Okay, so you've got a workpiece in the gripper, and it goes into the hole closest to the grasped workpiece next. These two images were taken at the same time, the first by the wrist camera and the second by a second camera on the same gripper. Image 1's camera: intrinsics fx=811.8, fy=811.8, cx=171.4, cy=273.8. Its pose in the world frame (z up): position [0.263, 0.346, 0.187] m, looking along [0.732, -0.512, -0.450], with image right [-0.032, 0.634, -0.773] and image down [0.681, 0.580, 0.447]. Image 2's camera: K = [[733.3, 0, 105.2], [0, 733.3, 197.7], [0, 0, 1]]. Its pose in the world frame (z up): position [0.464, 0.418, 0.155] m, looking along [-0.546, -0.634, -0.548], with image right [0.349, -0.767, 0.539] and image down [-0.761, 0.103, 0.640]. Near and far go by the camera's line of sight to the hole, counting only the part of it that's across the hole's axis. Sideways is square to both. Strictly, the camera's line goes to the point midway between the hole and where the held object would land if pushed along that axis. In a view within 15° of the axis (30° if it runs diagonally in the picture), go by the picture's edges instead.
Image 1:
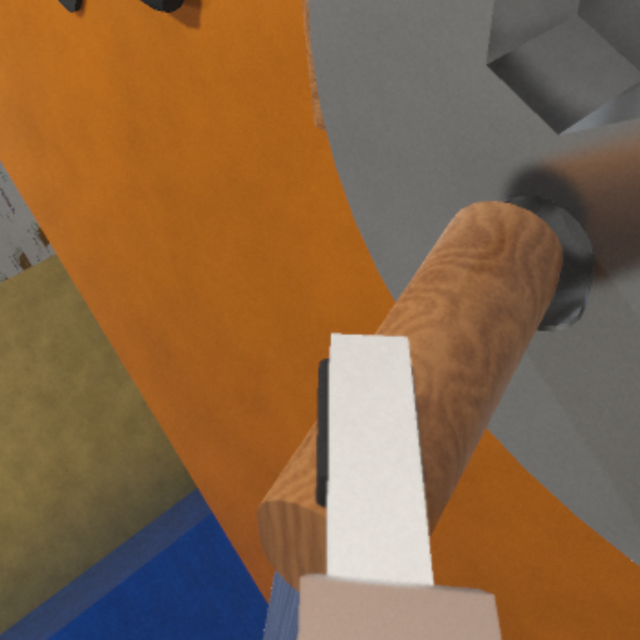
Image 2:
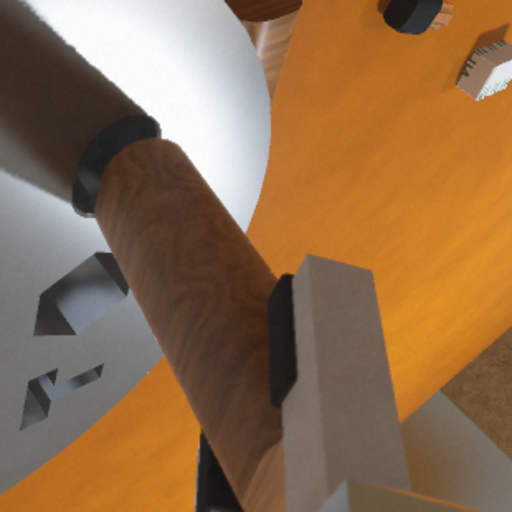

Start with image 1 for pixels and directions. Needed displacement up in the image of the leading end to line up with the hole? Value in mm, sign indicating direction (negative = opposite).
-4.1
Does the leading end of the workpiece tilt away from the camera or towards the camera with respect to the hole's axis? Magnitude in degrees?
away, 3°
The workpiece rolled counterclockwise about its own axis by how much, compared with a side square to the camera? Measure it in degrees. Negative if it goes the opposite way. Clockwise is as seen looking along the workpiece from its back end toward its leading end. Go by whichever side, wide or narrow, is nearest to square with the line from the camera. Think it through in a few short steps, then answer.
Across its leading end, its midline runs from (446, 245) to (558, 279)
Square to the camera, that would run from (449, 236) to (554, 288)
So it's rolled about 14° counterclockwise
=> 14
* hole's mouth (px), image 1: (532, 264)
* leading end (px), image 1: (500, 261)
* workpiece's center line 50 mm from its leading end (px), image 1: (389, 449)
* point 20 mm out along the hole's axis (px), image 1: (471, 312)
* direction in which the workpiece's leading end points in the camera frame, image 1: [0.58, -0.62, 0.54]
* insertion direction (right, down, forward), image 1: [0.77, -0.45, 0.45]
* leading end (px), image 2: (141, 190)
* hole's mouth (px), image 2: (116, 168)
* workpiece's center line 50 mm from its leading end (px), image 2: (241, 354)
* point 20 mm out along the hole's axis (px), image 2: (167, 225)
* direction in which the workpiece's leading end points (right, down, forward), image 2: [-0.33, -0.61, 0.72]
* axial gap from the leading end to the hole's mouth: 6.4 mm
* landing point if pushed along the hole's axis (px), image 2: (126, 173)
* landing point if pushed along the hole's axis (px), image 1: (519, 247)
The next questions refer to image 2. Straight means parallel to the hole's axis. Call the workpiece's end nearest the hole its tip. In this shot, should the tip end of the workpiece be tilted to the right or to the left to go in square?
It should be tilted to the left.
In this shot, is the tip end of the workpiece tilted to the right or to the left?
It's tilted to the right.
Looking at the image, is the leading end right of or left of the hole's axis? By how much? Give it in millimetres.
right, 0.9 mm
